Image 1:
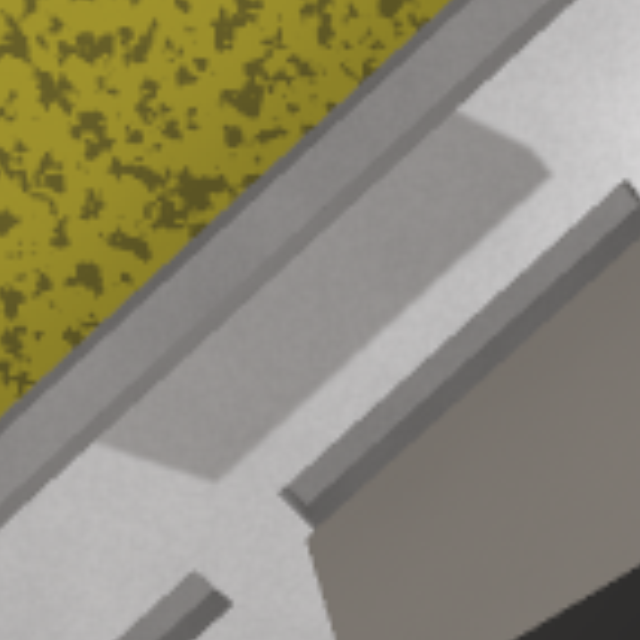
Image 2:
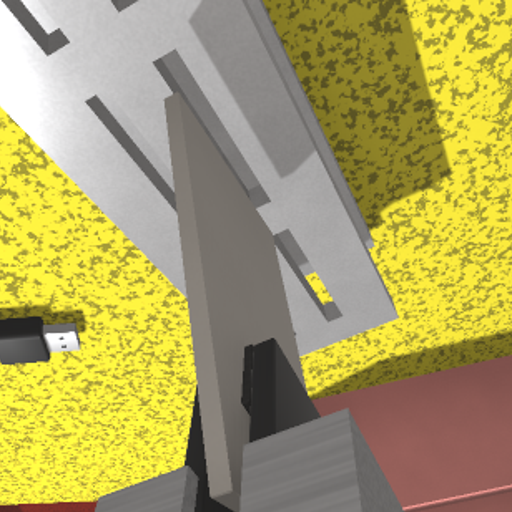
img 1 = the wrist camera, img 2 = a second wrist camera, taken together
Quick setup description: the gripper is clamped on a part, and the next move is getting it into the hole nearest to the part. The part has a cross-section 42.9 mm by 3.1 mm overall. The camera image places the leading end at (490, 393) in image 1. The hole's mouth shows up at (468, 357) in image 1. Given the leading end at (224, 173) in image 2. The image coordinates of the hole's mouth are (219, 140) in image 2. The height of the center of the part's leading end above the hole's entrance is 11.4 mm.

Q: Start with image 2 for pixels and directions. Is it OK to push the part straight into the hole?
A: Yes. It's lined up and straight, so guide it straight in.
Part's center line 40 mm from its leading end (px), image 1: (602, 557)
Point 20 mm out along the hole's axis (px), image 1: (511, 419)
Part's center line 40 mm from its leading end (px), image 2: (250, 320)
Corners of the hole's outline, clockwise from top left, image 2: (152, 62), (175, 48), (271, 201), (252, 210)
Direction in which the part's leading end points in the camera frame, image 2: [-0.15, -0.85, 0.51]
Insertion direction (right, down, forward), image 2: [-0.16, -0.85, 0.51]
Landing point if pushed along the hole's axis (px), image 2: (218, 139)
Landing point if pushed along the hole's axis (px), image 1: (467, 359)
